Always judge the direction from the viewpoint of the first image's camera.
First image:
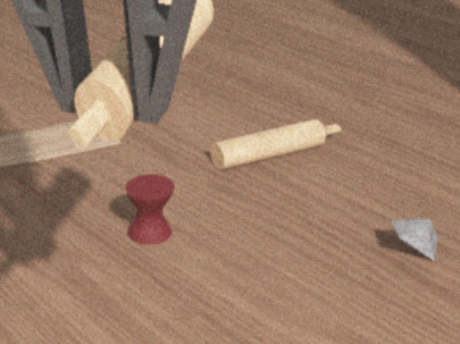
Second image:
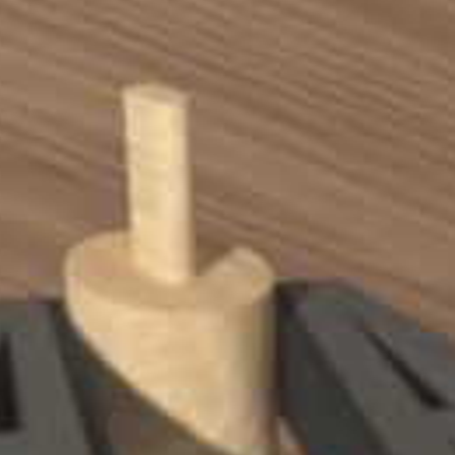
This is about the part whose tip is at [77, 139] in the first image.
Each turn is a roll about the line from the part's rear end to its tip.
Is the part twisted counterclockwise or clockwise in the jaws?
Counterclockwise
